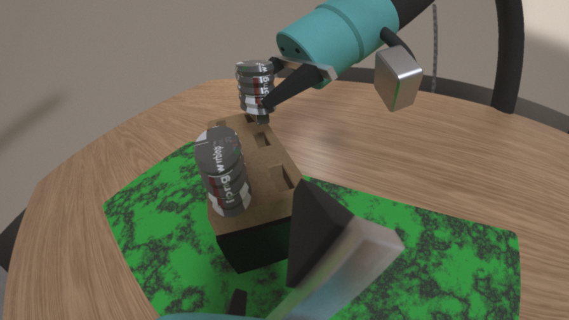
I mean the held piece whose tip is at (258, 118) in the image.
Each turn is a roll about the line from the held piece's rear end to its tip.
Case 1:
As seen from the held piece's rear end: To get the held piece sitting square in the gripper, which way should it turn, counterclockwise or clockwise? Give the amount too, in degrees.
0°
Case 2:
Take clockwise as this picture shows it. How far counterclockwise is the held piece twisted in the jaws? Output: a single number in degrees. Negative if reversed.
0
